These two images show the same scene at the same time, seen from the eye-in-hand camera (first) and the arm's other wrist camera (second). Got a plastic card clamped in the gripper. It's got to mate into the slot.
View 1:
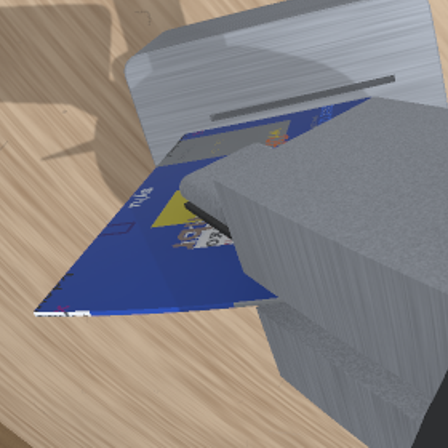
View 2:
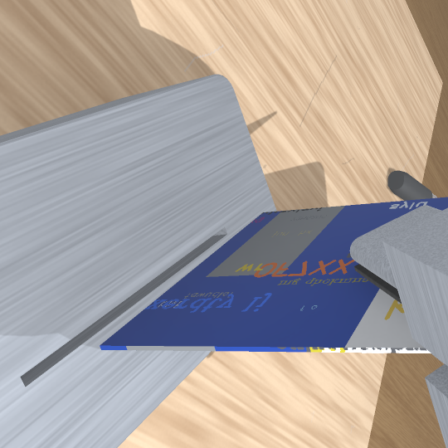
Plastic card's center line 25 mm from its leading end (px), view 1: (261, 150)
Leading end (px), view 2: (198, 267)
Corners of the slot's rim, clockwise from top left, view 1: (210, 115), (393, 74), (394, 81), (212, 121)
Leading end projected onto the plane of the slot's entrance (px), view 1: (278, 106)
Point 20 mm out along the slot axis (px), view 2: (217, 284)
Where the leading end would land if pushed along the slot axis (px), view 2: (168, 269)
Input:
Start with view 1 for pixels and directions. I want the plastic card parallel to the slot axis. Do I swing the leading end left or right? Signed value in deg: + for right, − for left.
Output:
-3.5
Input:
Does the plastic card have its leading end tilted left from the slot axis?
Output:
No
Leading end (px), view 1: (275, 117)
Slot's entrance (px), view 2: (146, 290)
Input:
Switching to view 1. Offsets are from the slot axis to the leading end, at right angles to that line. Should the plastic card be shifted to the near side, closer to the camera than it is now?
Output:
Yes
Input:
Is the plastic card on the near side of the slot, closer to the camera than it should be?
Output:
No
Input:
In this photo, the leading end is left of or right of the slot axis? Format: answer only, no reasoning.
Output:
Left
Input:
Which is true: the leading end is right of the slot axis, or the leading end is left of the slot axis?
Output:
Left
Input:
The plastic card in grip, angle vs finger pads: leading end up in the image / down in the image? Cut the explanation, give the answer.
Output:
Down
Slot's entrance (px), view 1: (301, 99)
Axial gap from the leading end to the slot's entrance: 9 mm
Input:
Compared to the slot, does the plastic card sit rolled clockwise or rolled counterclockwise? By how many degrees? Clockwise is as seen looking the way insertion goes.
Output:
0.0 degrees
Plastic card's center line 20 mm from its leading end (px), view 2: (274, 263)
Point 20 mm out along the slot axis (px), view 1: (298, 124)
